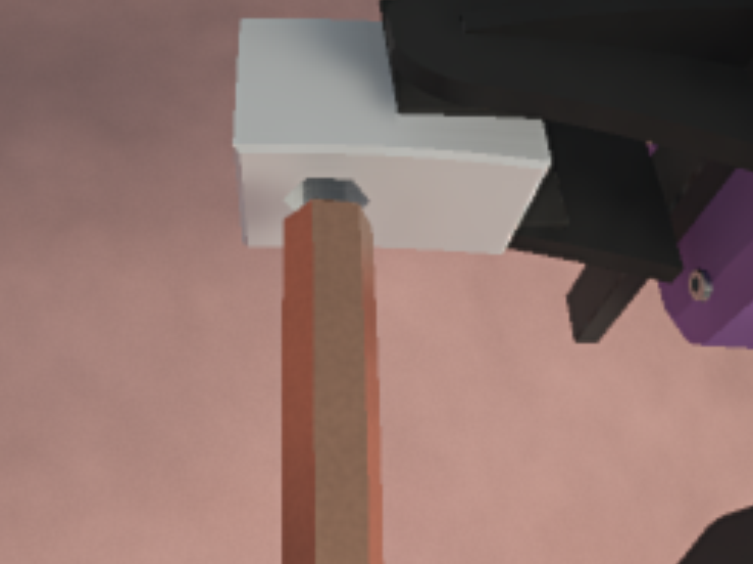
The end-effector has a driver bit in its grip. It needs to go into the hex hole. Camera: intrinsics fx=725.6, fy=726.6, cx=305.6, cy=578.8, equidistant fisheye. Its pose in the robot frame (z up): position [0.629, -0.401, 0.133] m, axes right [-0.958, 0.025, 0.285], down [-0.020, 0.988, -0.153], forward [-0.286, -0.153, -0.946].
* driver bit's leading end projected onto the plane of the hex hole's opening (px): [327, 180]
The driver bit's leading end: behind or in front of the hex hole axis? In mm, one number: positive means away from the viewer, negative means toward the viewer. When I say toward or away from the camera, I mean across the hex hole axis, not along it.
-3.9
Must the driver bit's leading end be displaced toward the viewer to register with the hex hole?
no
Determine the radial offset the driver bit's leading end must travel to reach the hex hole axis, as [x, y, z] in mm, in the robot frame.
[-1.2, -0.2, -3.7]
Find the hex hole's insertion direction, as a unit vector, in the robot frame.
[0.00, -1.00, 0.05]
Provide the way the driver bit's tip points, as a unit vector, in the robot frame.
[-0.01, -1.00, 0.05]
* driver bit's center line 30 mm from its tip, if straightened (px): [334, 491]
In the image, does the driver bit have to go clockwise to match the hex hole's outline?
No.
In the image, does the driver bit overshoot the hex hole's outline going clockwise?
Yes.
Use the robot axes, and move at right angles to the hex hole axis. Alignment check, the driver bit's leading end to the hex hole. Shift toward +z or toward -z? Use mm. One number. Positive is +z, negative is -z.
-3.7
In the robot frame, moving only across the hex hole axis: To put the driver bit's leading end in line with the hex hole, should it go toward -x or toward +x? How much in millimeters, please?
-x, 1.2 mm
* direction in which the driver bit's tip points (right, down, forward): [0.00, -0.99, 0.11]
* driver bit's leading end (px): [328, 218]
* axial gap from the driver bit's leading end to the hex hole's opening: 5.3 mm
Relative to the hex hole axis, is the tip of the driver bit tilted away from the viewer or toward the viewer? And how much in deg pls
0°
